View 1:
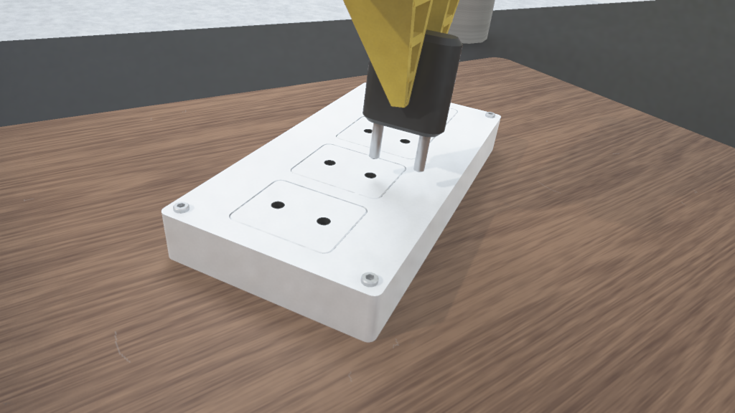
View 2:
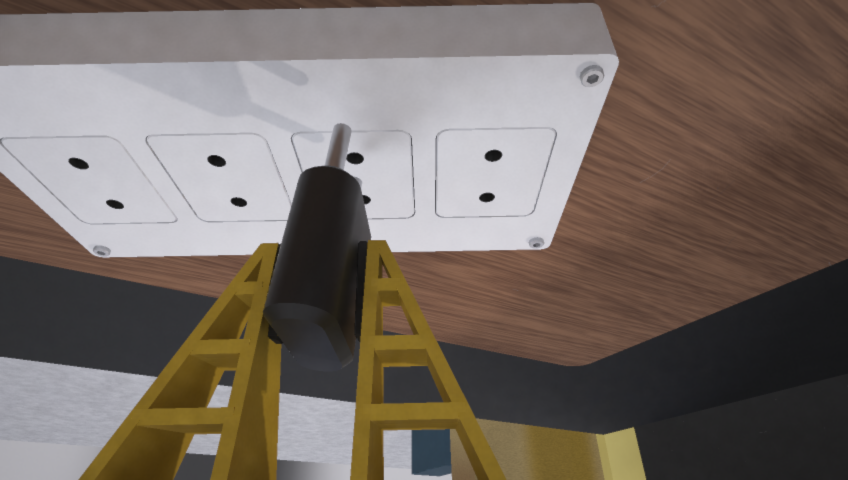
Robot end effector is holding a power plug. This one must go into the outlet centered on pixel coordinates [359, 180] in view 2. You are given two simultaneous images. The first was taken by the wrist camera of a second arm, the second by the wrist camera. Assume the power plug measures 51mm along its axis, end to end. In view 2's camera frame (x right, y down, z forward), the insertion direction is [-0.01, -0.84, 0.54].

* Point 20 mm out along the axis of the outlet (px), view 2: [354, 236]
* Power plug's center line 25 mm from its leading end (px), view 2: [332, 238]
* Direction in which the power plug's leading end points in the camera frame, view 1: [-0.13, 0.87, 0.48]
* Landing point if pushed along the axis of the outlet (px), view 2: [351, 131]
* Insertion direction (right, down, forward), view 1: [-0.09, 0.83, 0.55]

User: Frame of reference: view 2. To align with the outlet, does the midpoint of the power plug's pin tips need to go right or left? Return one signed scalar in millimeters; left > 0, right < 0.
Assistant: -3

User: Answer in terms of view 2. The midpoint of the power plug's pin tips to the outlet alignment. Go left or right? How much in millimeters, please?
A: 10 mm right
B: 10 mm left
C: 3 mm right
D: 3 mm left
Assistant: C
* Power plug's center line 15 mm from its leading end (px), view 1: [401, 128]

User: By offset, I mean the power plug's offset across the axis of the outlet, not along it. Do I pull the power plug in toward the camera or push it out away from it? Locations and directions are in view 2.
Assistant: Push it out away from the camera, 20 mm.

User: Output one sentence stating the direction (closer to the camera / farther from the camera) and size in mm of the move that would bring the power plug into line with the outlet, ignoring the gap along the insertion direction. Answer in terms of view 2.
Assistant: Move it 20 mm farther from the camera.
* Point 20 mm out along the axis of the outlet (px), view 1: [353, 124]
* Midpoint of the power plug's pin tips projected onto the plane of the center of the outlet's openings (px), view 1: [393, 183]

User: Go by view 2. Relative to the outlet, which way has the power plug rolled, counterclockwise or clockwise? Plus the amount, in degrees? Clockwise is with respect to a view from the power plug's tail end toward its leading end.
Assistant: Counterclockwise, 1°
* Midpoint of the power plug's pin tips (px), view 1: [396, 163]
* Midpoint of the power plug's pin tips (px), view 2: [349, 156]
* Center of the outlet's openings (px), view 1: [349, 168]

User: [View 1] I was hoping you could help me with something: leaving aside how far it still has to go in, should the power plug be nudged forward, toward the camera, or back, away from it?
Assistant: back

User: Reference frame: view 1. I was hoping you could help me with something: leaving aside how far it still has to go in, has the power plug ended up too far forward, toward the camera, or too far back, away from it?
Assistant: forward
